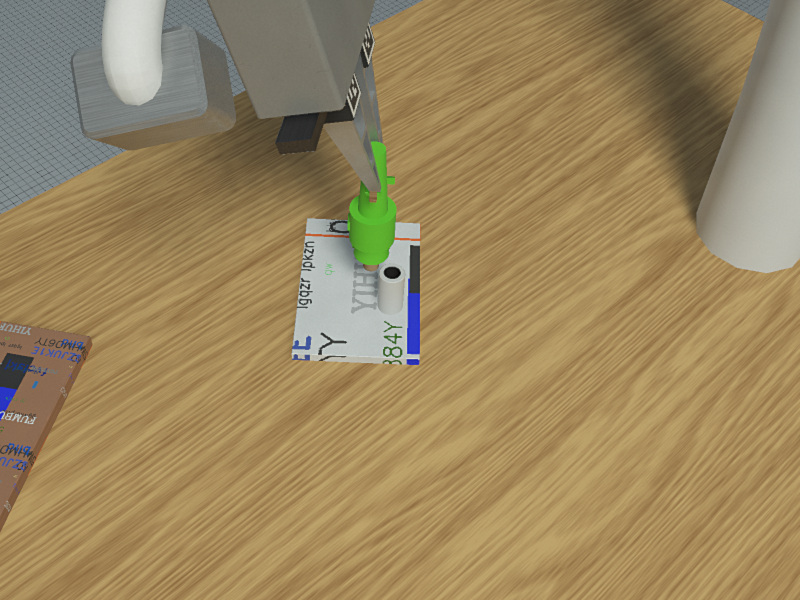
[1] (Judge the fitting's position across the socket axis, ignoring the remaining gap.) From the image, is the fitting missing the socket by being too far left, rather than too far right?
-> Yes
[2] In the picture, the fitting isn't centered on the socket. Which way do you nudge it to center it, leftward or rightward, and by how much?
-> Rightward, 10.2 mm
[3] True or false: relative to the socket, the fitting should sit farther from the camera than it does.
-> False
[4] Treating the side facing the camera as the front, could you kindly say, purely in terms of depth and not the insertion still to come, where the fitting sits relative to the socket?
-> Behind it
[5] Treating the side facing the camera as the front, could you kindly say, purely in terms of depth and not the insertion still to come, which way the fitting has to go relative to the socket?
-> Toward the front
